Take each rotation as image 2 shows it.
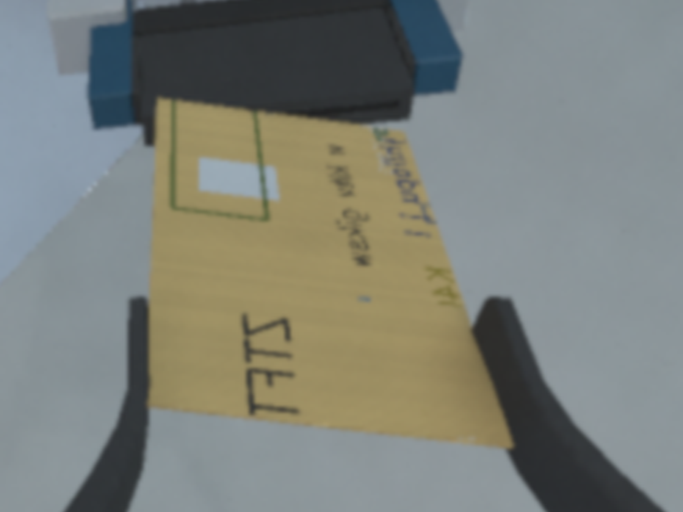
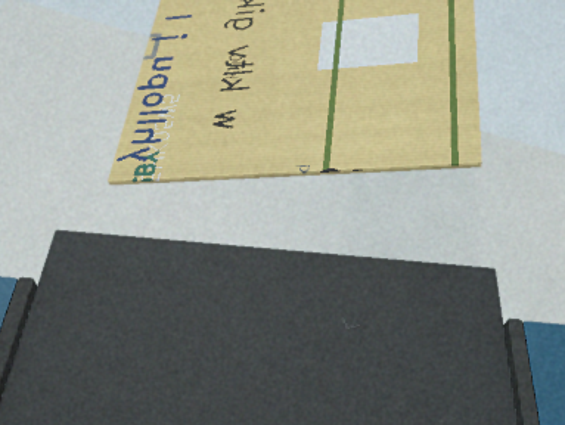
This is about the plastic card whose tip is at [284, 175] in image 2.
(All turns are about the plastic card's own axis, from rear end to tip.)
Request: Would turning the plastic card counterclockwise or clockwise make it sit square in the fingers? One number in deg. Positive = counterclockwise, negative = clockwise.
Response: -7
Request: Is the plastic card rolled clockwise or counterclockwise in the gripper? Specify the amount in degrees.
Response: counterclockwise, 7°
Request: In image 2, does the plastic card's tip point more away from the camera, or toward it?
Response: toward
